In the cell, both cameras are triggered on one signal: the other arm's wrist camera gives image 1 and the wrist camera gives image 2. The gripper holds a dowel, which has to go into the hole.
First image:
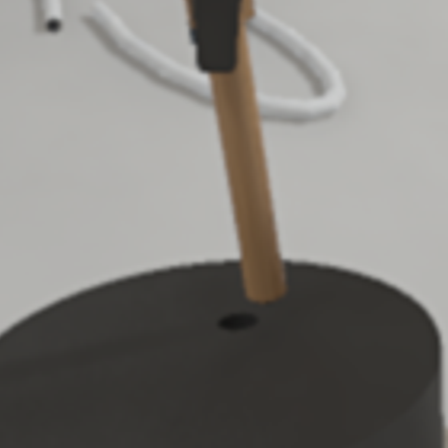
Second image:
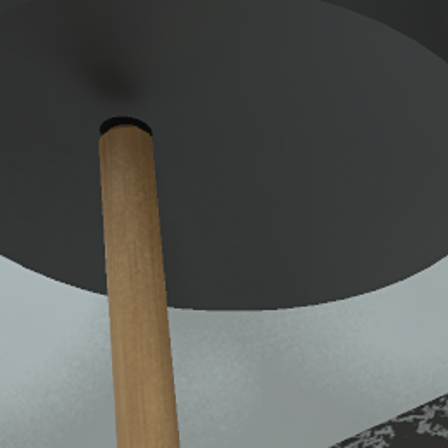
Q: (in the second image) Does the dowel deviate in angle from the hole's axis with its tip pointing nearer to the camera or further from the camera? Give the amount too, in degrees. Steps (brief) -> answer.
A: If it were straight, the dowel would be seen about 57° from end-on
It's seen about 60° from end-on
Its tail end leans 60 - 57 = 3° further from the camera, so its tip points nearer to the camera
So: nearer, 3°
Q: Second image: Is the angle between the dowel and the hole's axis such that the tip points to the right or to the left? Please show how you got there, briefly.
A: Tip at (124, 134)
30 mm back along its center line: (146, 426)
If it were straight, that would be at (101, 418)
The difference has a component of 45.9 px to the right
At about 11.09 px/mm, that's 45.9 / 11.09 = 4.1 mm
Its tail end leans asin(4.1 / 30) = 8° that way, so its tip points to the left
So: left
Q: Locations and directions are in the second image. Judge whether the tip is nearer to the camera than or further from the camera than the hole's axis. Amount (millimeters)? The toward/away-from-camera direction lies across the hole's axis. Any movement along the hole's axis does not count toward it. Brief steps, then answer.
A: The second image: tip at (124, 134), hole at (125, 131)
The first image: tip at (267, 296), hole at (238, 321)
Let g be the gap along the axis, d the offset away from the second image's camera, and s the offset to the right in the second image
s ≈ -0.1 mm
In the second image it looks 0.3 mm out along the axis: 0.84 g + 0.55 d = 0.3
In the first image it looks 4.6 mm across the axis (right is positive): -1.0 d + 0.02 s = 4.6
Solving: g = 3.4 mm, d = -4.6 mm
So: nearer, 4.6 mm
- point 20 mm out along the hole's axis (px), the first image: (221, 190)
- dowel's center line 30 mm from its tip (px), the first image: (235, 102)
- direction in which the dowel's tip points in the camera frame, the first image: [0.15, 0.75, 0.64]
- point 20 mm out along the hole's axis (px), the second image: (112, 301)
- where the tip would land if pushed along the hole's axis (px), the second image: (126, 108)
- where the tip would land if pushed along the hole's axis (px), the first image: (269, 317)
